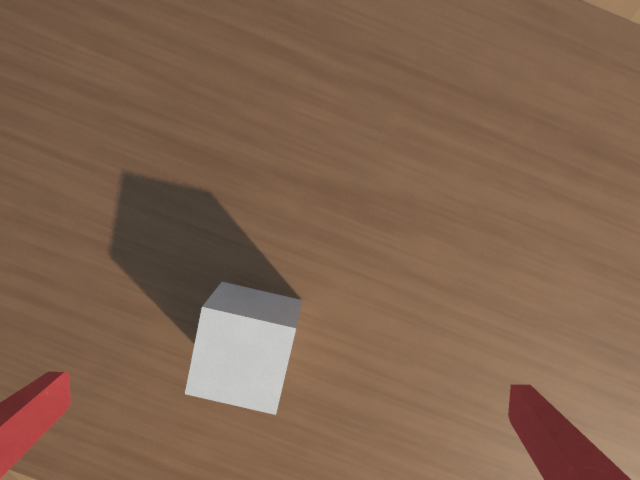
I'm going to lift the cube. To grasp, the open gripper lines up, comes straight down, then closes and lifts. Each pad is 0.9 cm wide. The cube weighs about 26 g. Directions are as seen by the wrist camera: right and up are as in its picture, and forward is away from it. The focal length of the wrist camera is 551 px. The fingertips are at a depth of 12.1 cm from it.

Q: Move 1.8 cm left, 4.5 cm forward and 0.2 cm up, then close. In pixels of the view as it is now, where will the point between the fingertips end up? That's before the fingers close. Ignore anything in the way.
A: [236, 346]

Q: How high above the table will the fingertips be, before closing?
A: 4.0 cm

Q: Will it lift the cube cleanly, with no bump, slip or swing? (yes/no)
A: no
